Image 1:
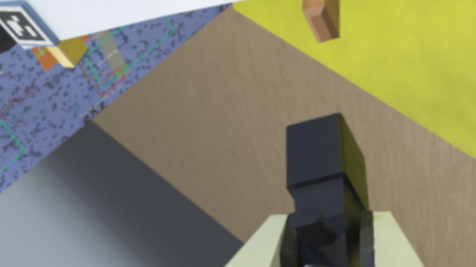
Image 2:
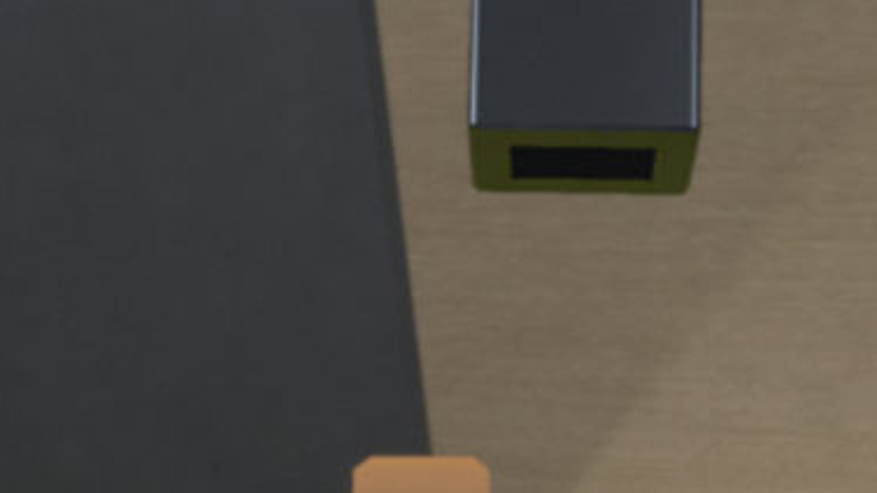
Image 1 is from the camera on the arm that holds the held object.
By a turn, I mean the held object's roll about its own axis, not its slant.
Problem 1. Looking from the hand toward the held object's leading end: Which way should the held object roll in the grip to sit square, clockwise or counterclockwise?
Clockwise

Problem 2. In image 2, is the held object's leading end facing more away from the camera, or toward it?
Toward

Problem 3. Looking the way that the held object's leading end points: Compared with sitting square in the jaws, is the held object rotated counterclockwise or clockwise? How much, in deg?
Counterclockwise, 16°
